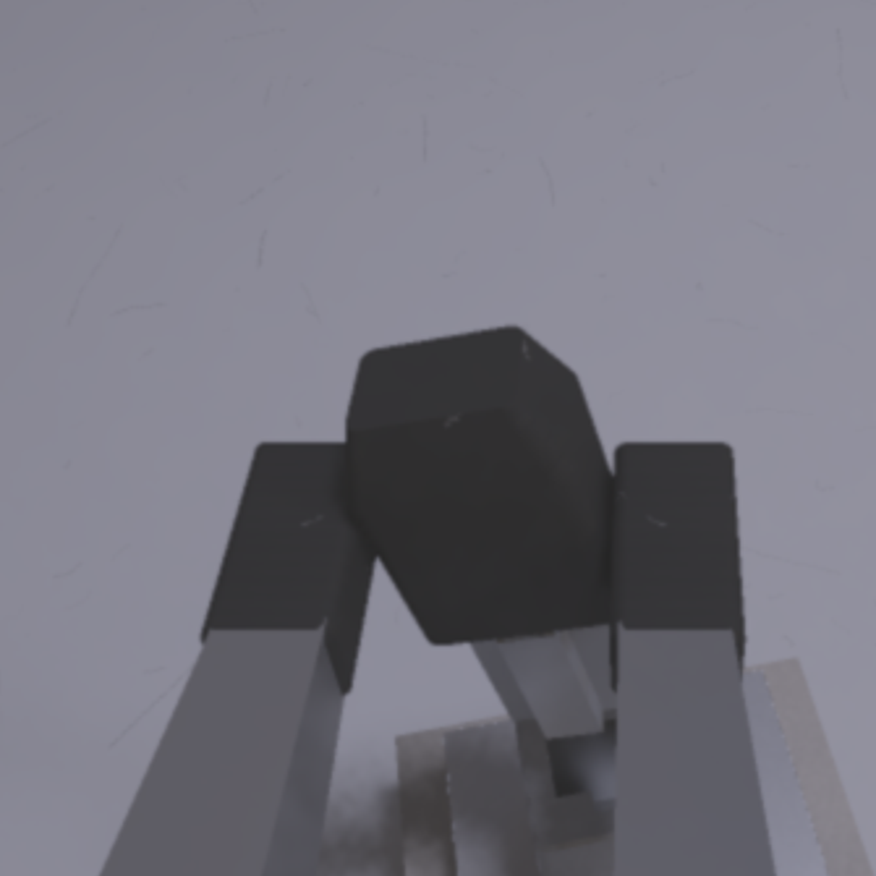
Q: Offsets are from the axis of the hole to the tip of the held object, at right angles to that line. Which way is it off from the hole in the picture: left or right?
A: Left
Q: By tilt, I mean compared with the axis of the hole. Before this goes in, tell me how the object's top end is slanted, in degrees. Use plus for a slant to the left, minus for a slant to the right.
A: +10°
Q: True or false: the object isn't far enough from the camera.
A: False
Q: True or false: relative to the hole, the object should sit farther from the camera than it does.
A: False
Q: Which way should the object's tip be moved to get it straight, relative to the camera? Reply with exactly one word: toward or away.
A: away
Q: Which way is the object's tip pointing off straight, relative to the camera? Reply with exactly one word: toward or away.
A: toward
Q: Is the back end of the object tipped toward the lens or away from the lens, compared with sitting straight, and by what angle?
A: Away from the lens, 2°
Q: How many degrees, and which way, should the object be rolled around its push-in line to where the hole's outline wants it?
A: 12° counterclockwise.
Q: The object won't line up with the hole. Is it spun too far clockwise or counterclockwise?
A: It's spun 12° too far clockwise.
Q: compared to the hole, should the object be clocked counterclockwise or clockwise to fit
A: counterclockwise
